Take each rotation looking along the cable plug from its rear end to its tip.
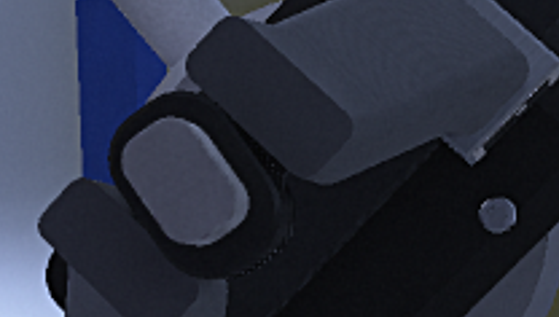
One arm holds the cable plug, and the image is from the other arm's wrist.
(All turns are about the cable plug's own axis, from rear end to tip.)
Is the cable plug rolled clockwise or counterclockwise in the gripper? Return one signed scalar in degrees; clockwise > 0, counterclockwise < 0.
-11

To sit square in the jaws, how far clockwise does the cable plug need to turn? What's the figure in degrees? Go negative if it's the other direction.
11
